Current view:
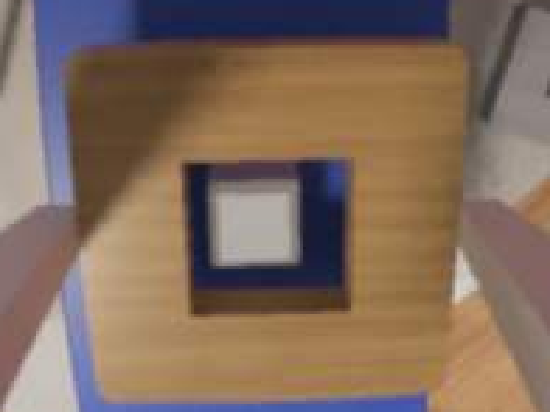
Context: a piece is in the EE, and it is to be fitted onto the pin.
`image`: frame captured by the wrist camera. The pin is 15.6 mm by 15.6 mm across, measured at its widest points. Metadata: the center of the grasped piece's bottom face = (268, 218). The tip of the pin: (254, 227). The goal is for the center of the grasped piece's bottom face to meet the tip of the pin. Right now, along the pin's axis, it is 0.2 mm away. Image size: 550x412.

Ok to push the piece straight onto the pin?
Yes. It's lined up and straight, so slide it straight on.
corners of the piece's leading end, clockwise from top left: (75, 44), (453, 37), (433, 365), (107, 373)
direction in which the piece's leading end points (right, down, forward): [-0.04, -0.29, 0.96]
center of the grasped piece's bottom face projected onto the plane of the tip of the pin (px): (267, 218)
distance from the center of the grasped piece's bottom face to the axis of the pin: 2.9 mm
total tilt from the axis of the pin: 0.1°
